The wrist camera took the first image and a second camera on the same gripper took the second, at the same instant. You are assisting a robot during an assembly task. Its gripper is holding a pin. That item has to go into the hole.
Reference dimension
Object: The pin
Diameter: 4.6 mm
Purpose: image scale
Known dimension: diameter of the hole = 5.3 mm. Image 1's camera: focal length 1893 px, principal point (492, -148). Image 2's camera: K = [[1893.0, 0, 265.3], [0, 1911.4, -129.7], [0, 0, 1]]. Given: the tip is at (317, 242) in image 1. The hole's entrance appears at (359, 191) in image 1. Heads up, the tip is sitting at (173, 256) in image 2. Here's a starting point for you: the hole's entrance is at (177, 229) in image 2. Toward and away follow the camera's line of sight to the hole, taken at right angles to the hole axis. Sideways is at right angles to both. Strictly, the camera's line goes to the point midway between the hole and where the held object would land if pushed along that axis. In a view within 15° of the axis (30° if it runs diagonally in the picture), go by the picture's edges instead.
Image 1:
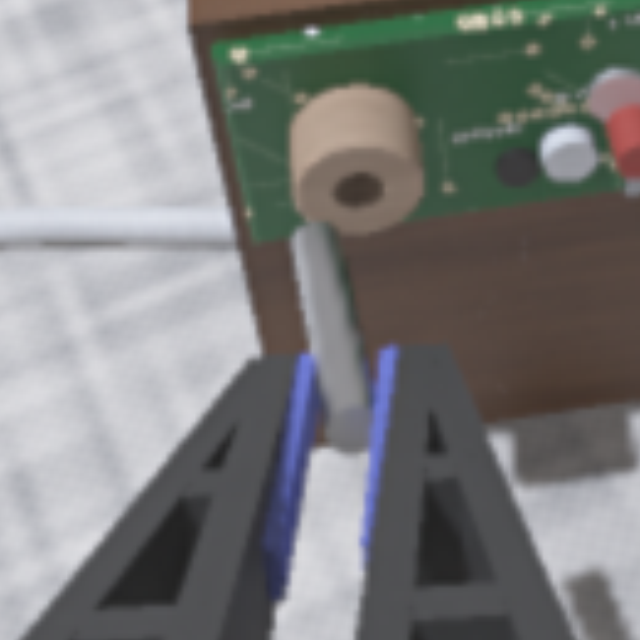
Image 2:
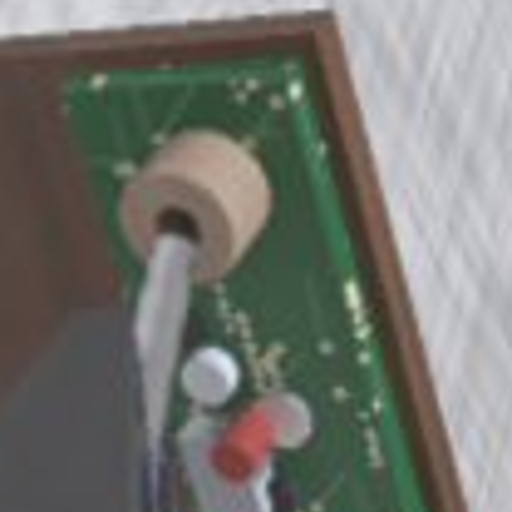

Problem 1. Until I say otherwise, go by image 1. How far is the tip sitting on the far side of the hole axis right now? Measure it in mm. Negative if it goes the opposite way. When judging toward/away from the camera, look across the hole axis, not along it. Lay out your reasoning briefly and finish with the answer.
Image 1: tip at (317, 242), hole at (359, 191)
Image 2: tip at (173, 256), hole at (177, 229)
Let g be the gap along the axis, d the offset away from image 1's camera, and s the offset to the right in image 1
s ≈ -4.5 mm
In image 1 it looks 4.3 mm out along the axis: 0.73 g + 0.69 d + 0.01 s = 4.3
In image 2 it looks 1.3 mm across the axis (right is positive): -0.71 d + 0.71 s = 1.3
Solving: g = 11.9 mm, d = -6.3 mm
Answer: -6.3
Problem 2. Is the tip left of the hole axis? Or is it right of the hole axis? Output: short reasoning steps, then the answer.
Tip at (317, 242), hole at (359, 191)
Gap along the axis ≈ 12.0 mm
Pushed straight in, it lands at (311, 151)
Its miss has a component of 44.7 px left
Scale that way ≈ 9.96 px/mm
Offset = 44.7 / 9.96 = 4.5 mm
Answer: Left
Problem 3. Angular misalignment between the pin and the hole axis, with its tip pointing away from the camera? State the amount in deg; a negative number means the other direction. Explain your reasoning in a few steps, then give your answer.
Tip at (317, 242)
20 mm back along its center line: (341, 364)
If it were straight, that would be at (329, 417)
The difference has a component of 42.9 px towards the camera
At about 7.44 px/mm, that's 42.9 / 7.44 = 5.8 mm
Its tail end leans asin(5.8 / 20) = 17° that way, so its tip points away from the camera
Answer: 17
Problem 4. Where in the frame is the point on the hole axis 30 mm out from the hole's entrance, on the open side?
(382, 437)
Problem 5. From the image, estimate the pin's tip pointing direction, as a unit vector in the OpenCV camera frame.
[-0.19, -0.33, 0.93]
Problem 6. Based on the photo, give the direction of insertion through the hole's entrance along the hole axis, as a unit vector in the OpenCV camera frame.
[-0.12, -0.59, 0.80]
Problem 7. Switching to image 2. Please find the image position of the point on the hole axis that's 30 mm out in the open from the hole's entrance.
(35, 408)
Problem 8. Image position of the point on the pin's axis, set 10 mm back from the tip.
(158, 322)
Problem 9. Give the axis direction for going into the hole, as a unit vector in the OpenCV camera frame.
[0.38, -0.37, 0.85]
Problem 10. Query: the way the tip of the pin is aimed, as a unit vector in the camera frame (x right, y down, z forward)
[0.09, -0.40, 0.91]
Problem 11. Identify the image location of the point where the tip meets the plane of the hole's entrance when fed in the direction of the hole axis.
(224, 191)
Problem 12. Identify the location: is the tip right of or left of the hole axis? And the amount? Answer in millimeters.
1.4 mm right
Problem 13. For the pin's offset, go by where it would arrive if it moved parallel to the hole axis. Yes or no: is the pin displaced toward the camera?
Yes
